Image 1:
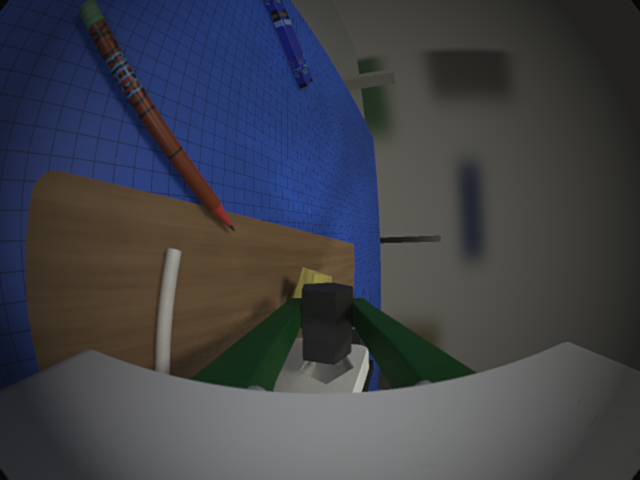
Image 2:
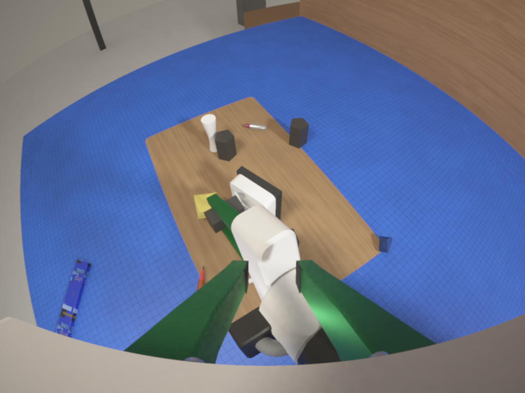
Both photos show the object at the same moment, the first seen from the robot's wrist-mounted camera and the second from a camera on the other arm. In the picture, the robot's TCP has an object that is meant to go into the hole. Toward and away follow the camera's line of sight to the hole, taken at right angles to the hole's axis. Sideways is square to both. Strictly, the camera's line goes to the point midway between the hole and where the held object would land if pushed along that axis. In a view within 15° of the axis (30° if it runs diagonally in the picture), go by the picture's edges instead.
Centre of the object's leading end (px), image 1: (325, 353)
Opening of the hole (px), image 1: (326, 364)
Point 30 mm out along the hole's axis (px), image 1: (320, 327)
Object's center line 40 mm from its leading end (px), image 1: (325, 292)
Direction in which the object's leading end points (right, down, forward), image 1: [0.00, 1.00, 0.00]
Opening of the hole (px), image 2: (244, 201)
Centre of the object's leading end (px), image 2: (239, 205)
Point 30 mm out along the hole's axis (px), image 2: (228, 217)
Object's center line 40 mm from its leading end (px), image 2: (211, 220)
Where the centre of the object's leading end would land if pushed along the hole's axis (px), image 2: (243, 200)
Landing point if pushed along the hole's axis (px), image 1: (326, 362)
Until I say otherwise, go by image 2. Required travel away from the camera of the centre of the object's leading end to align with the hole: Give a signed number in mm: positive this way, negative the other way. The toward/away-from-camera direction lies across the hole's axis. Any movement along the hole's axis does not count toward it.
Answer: -1.0
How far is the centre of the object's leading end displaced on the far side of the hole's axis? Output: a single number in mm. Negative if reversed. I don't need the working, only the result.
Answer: +1.0
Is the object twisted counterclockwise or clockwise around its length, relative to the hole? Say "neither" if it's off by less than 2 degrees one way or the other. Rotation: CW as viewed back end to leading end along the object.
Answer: Counterclockwise
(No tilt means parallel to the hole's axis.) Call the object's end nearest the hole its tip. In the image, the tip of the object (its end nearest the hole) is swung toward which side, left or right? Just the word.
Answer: right
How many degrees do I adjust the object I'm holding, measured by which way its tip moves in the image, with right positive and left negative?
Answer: -16°
